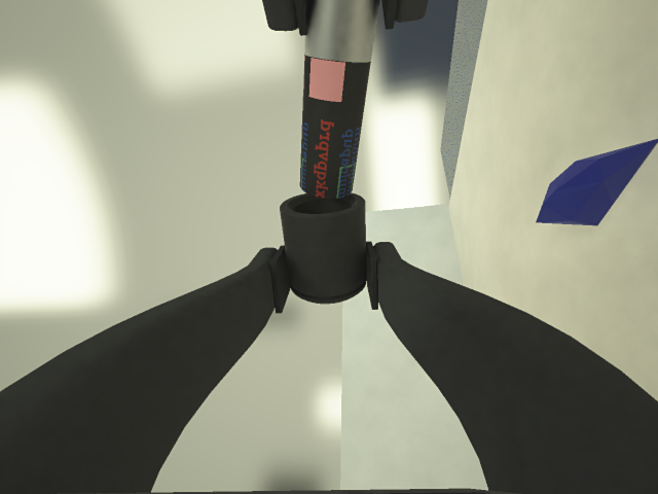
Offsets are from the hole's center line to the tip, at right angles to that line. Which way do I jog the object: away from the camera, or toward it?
toward
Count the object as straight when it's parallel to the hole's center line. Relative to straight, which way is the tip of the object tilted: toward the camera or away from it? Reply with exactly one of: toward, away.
away
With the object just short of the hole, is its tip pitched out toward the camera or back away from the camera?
Back away from the camera
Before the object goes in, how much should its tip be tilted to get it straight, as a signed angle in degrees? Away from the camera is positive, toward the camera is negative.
-11°
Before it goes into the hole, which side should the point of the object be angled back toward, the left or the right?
It should be angled back toward the right.
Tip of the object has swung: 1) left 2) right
1
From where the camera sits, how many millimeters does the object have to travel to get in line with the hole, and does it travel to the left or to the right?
1.7 mm, to the left
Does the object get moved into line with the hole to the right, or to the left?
left
